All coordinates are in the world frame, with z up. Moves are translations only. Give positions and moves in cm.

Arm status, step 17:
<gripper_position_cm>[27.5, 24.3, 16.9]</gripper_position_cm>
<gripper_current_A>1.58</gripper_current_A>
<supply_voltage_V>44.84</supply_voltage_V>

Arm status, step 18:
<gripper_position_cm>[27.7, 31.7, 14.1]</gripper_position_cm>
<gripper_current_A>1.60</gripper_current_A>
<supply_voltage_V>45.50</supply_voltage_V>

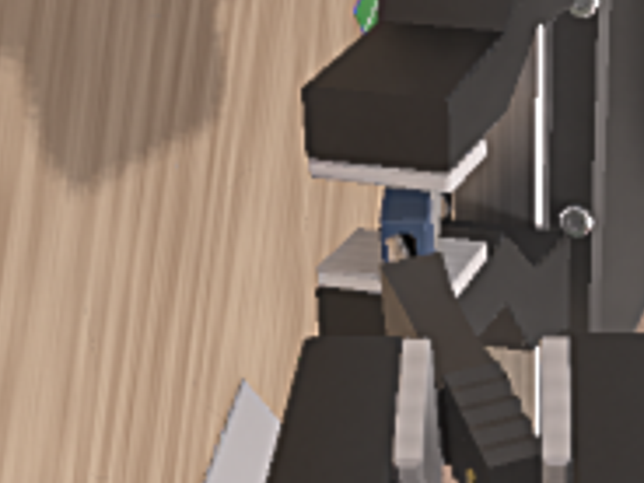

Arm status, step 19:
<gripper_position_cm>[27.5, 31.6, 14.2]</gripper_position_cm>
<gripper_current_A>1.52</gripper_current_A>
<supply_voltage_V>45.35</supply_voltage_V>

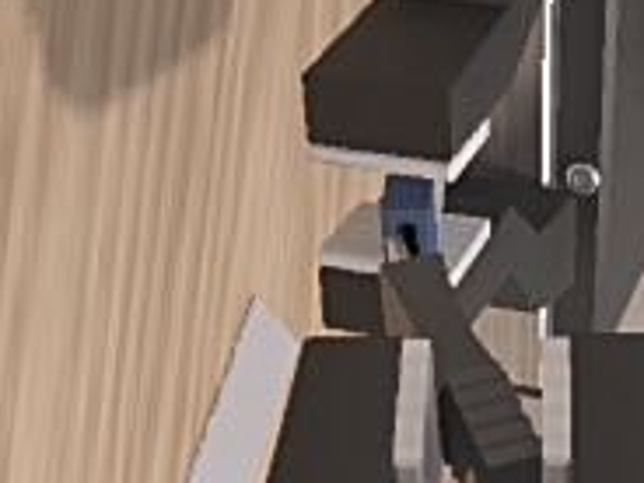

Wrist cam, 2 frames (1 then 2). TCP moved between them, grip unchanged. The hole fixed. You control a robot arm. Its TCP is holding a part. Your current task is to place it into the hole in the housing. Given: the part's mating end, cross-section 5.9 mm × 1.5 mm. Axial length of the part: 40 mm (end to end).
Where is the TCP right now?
[27.5, 31.6, 14.2]
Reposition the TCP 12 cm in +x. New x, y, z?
[39.5, 31.6, 14.2]
